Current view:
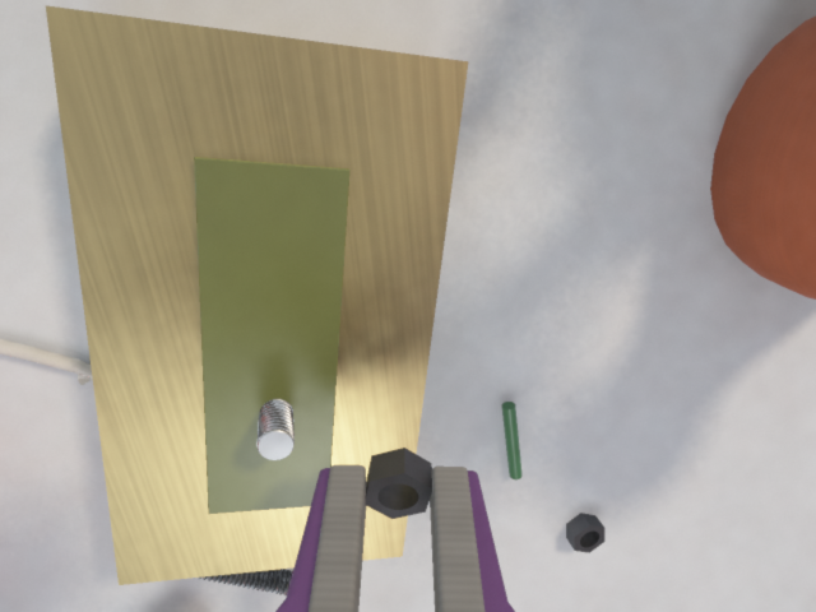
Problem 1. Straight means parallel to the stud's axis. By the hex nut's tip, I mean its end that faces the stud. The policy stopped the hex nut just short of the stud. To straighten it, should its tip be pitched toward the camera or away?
Its tip should be pitched away from the camera.
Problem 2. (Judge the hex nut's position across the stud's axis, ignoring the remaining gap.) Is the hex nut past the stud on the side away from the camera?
Yes
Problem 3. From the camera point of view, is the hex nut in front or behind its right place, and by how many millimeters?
Behind, 6.8 mm
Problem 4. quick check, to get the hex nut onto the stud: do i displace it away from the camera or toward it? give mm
toward the camera, 6.8 mm
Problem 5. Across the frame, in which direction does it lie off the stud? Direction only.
right
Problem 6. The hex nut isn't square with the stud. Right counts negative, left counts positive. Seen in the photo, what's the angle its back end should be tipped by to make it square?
-13°
